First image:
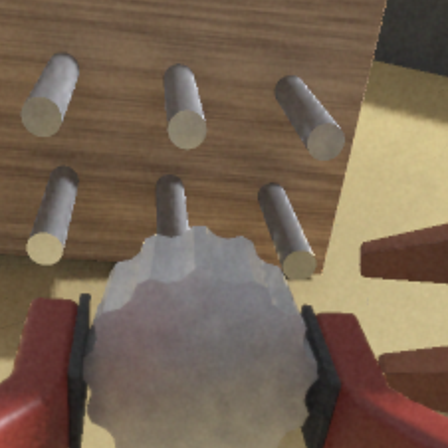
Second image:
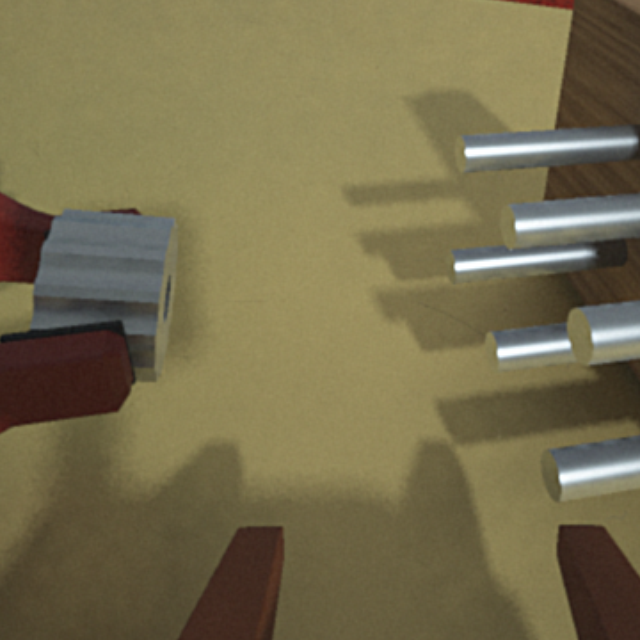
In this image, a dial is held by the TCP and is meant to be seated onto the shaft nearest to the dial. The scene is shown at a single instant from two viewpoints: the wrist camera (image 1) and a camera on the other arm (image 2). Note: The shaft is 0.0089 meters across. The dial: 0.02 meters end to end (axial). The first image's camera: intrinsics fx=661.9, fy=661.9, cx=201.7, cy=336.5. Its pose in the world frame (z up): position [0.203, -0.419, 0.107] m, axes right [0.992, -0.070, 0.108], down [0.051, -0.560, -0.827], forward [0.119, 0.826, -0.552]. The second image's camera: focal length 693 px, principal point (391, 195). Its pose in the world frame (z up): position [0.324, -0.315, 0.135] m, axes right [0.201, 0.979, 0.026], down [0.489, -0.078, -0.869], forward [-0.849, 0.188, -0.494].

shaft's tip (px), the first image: (187, 130)
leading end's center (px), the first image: (196, 322)
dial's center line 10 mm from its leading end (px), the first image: (197, 350)
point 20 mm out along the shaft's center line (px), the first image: (192, 159)
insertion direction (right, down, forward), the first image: [-0.07, -0.56, 0.83]
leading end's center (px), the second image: (167, 298)
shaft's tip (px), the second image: (508, 227)
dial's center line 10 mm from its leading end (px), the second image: (111, 295)
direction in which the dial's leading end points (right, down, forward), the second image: [0.97, 0.10, 0.21]
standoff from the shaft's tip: 66.3 mm
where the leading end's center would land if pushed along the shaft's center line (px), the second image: (501, 264)
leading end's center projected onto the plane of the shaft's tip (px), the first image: (178, 171)
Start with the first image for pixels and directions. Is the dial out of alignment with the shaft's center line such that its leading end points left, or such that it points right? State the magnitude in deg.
1.4° right
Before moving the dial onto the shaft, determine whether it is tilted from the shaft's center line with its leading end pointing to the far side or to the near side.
far side
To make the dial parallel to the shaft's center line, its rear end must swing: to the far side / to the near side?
far side
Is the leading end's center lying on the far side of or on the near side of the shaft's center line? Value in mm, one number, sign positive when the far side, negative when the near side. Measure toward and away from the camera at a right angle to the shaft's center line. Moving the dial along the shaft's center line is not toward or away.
9.4
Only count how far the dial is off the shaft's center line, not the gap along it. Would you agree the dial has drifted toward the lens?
No
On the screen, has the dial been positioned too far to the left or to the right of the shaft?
It has been positioned too far to the left.
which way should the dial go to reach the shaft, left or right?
right
